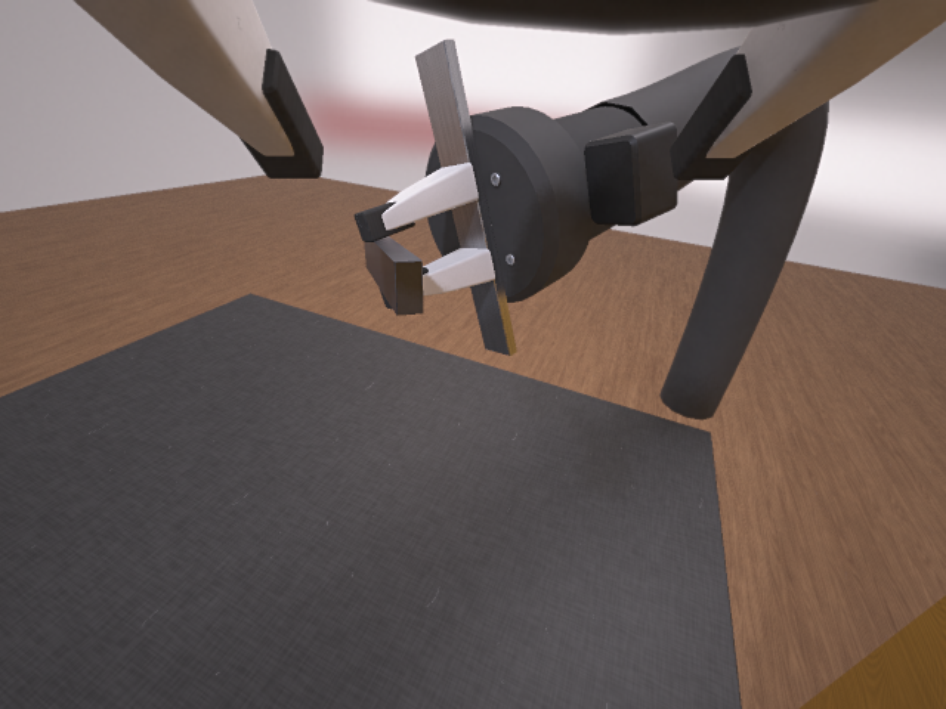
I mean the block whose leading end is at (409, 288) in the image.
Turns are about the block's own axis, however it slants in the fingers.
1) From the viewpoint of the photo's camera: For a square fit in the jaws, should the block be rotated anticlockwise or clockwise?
anticlockwise
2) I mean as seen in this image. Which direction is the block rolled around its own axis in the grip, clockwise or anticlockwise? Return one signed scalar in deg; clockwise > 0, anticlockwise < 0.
15
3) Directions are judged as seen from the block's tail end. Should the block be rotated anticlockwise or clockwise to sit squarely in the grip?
clockwise
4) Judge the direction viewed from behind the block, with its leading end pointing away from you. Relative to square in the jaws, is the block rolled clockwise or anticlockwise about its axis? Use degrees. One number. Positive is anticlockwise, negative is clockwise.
15
